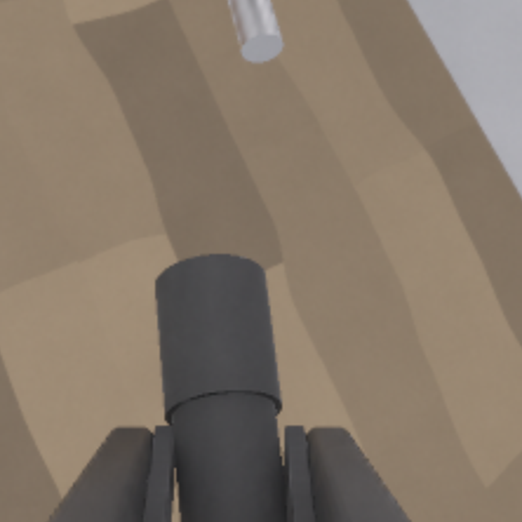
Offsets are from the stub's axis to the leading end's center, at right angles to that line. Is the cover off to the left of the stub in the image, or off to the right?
It's off to the left.
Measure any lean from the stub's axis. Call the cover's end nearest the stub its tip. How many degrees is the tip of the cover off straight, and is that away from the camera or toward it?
4.0°, toward the camera
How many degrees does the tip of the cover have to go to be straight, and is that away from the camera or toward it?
4.0°, away from the camera
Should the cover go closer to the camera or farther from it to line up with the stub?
Closer
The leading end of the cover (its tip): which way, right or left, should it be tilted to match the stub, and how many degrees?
Left, 6.0°
